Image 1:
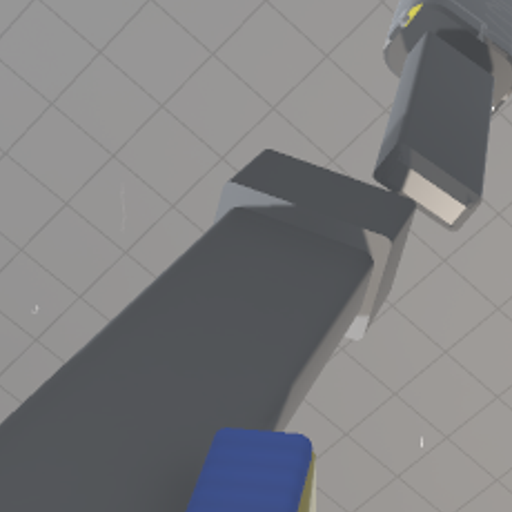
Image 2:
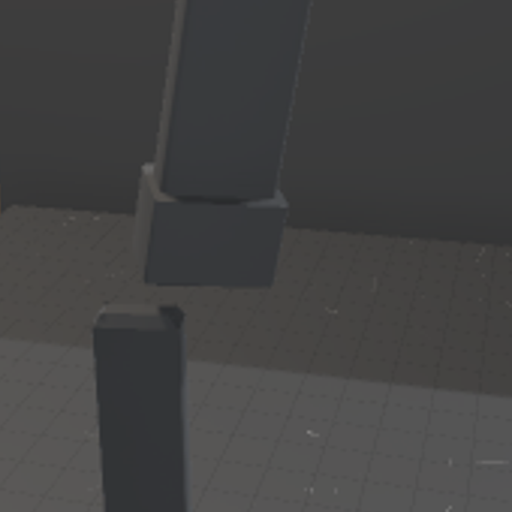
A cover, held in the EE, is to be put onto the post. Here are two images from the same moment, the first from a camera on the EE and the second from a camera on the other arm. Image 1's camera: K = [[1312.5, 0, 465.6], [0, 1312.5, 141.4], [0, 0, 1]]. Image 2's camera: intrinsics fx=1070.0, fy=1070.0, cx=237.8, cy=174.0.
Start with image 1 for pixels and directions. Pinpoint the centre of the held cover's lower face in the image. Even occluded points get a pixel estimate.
(327, 221)
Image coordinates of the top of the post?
(426, 193)
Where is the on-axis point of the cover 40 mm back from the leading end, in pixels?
(158, 424)
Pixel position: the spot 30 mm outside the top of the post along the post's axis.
(390, 376)
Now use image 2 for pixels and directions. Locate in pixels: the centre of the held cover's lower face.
(201, 266)
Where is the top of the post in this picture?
(138, 309)
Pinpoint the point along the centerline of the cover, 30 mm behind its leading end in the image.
(240, 19)
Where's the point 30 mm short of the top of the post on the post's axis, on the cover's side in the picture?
(125, 47)
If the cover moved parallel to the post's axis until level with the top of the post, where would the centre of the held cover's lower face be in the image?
(201, 285)
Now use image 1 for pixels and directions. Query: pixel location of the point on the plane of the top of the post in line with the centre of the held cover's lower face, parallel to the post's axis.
(331, 209)
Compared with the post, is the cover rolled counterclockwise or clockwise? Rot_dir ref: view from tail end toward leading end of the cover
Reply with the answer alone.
counterclockwise
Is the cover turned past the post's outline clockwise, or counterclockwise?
counterclockwise
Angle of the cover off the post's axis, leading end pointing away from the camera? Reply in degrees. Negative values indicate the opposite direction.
6
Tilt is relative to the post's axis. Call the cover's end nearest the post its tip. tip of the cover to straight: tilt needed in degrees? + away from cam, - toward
-6°
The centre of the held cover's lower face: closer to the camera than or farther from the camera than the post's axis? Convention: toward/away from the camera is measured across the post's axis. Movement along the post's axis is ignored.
farther
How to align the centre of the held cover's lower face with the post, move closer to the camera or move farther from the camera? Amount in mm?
closer, 4 mm
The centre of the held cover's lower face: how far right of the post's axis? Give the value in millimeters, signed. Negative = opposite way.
-8
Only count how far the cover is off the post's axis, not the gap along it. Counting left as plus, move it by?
-8 mm
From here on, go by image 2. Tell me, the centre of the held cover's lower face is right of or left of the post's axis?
right
